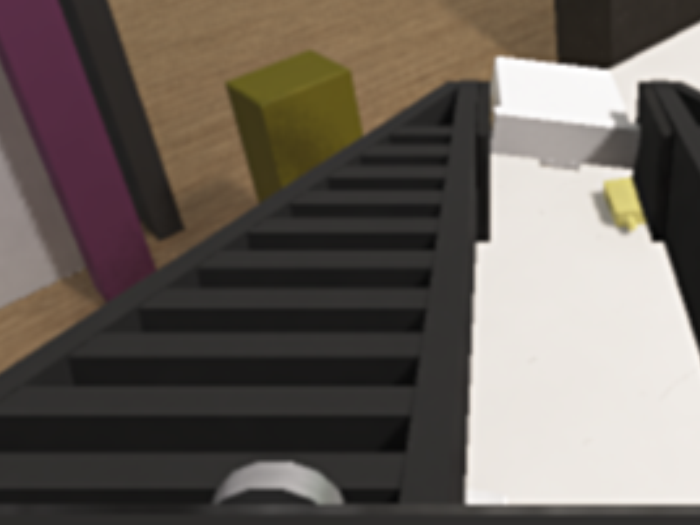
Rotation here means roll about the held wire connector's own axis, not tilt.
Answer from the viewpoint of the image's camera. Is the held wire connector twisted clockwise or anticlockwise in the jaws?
clockwise
